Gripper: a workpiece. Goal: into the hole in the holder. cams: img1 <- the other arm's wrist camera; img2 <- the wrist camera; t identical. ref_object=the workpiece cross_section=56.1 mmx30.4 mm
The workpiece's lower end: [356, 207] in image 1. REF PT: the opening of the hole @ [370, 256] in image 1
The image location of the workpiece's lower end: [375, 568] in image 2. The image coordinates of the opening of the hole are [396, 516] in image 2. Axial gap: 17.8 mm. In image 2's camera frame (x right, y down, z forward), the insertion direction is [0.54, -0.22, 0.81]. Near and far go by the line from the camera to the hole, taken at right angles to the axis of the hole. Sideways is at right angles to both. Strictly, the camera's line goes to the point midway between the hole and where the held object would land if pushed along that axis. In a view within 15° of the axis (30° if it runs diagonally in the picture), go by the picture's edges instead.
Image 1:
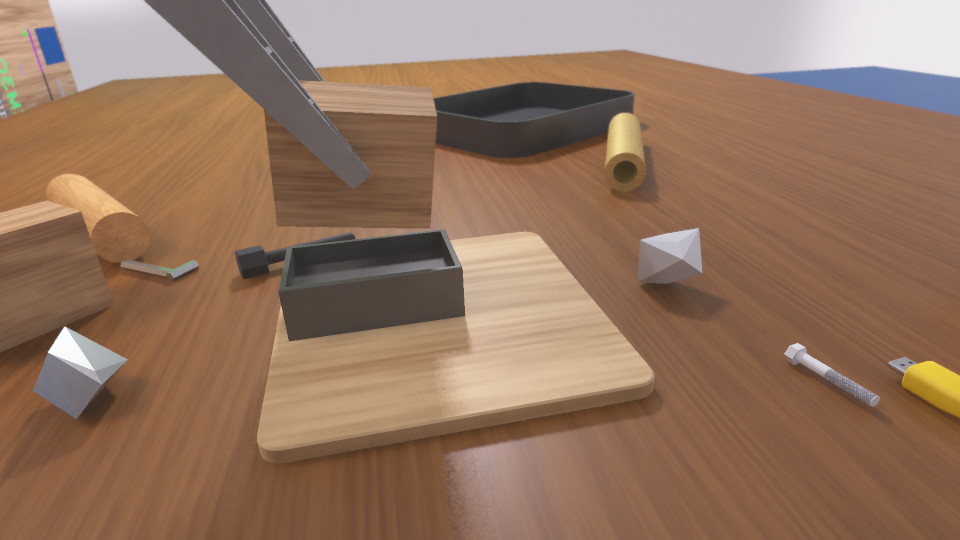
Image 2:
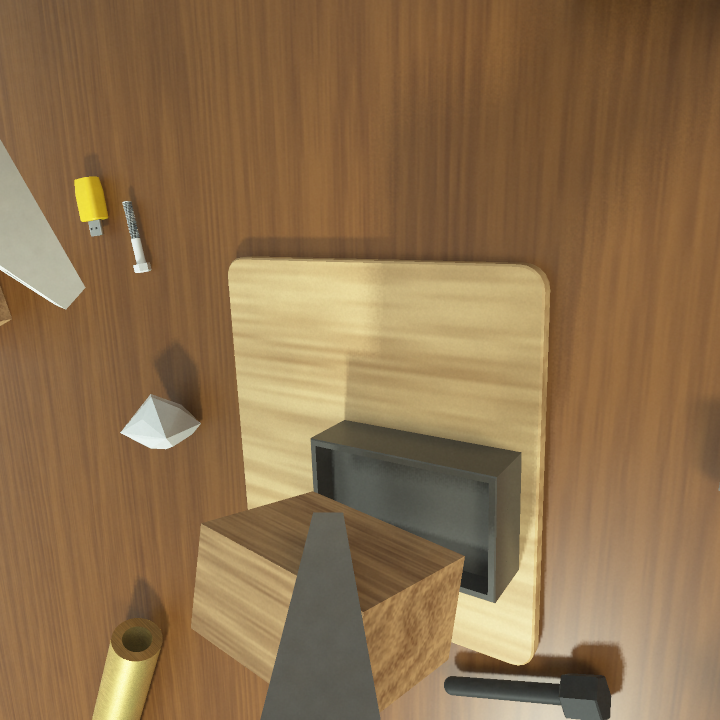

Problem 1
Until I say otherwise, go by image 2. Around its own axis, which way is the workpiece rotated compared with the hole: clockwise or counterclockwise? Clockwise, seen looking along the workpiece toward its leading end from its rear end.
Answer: Clockwise
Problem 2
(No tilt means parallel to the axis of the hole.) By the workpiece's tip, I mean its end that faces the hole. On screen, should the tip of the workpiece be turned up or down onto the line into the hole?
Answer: up
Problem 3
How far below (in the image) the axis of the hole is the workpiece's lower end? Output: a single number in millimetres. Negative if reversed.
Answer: 8
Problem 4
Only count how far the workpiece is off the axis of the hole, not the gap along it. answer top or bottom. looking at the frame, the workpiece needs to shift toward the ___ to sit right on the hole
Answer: top
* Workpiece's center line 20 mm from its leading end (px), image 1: [355, 161]
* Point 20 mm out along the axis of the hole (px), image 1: [363, 208]
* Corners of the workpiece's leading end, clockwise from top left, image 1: [287, 188], [425, 191], [430, 228], [277, 226]
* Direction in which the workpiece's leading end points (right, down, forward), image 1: [-0.10, 0.82, 0.56]
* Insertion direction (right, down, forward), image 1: [0.04, 0.90, 0.43]
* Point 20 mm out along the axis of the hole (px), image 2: [362, 544]
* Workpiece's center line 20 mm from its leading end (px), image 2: [331, 589]
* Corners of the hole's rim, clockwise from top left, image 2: [315, 445], [489, 483], [487, 595], [320, 543]
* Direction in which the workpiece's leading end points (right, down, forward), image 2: [0.62, -0.03, 0.78]
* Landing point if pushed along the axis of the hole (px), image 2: [404, 541]
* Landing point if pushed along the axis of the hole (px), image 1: [362, 249]
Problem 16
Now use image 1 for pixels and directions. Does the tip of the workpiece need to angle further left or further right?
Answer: Further right
